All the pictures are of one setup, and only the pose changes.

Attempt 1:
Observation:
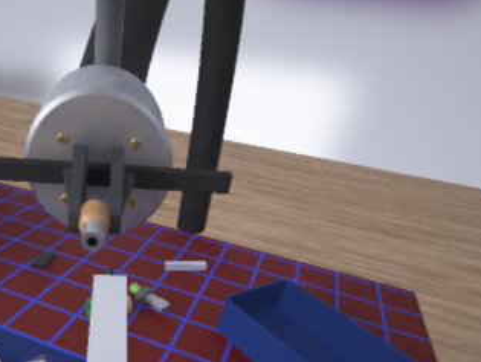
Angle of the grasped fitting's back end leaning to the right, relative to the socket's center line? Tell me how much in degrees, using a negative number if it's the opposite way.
-0.1

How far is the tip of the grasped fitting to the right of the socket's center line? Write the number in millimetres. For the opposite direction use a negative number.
7.0

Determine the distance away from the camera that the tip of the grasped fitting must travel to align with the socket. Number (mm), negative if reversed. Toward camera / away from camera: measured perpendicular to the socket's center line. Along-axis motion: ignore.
1.3

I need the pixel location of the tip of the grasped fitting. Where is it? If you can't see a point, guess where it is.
[110, 271]

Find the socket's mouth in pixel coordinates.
[92, 241]

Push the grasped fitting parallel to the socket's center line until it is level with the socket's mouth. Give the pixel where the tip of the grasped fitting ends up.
[111, 240]

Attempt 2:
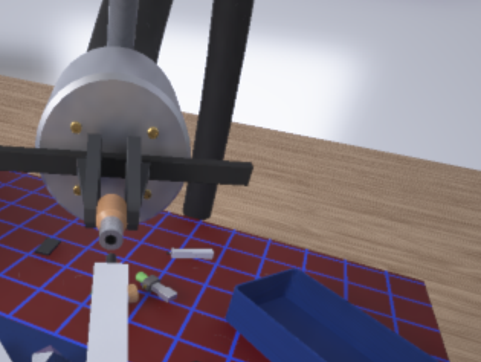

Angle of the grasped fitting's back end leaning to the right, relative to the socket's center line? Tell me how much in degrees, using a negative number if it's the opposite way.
-0.3

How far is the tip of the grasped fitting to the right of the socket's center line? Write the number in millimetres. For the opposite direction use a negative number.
0.4

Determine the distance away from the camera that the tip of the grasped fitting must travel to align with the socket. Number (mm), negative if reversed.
3.2

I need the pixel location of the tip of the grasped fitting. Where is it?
[111, 256]

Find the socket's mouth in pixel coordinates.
[110, 240]

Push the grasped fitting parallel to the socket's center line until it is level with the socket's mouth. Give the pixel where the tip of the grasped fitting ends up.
[112, 232]

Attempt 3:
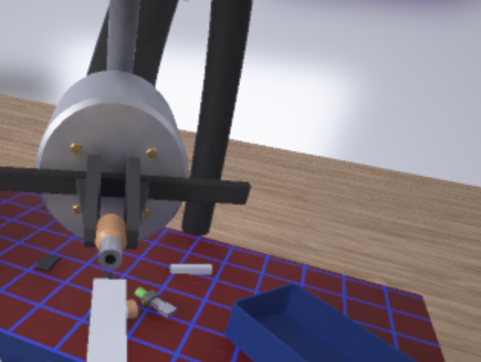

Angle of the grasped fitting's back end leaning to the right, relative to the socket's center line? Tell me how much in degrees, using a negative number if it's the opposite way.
0.0

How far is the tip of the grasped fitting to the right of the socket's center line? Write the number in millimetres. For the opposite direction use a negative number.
0.0

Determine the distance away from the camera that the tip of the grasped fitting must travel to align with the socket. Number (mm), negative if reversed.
0.0

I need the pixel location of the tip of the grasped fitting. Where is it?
[109, 276]

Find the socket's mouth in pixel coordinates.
[110, 259]

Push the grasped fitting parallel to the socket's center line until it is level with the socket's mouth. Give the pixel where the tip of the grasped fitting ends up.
[110, 259]

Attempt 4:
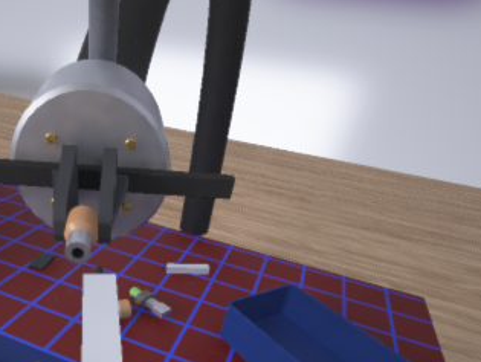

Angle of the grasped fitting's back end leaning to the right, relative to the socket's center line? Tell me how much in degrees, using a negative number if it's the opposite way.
4.6

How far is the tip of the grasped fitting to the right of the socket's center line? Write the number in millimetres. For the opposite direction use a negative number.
7.5

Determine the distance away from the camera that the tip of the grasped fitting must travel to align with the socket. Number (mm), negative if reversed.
-1.8

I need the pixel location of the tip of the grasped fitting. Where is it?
[98, 270]

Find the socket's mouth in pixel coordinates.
[77, 253]

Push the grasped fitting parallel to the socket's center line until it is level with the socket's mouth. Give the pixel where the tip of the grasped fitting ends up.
[99, 260]
